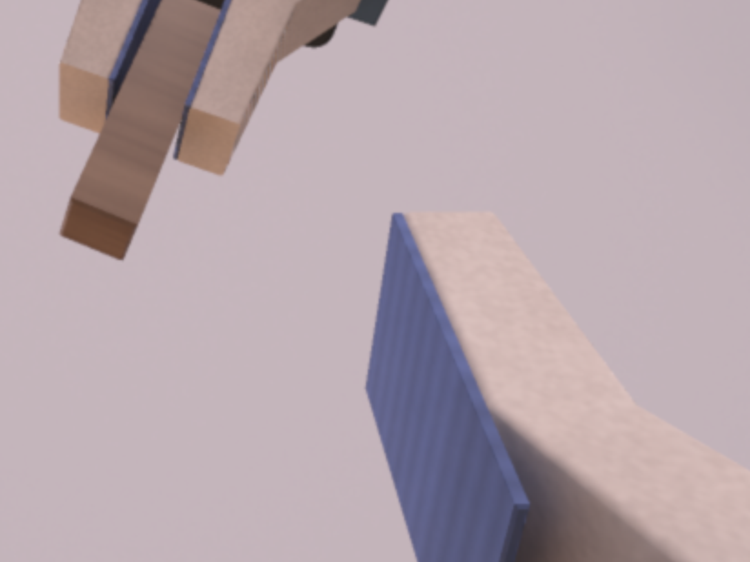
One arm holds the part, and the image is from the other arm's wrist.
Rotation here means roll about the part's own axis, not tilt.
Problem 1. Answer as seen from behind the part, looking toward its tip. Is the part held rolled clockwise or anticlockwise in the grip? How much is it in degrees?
Anticlockwise, 5 deg
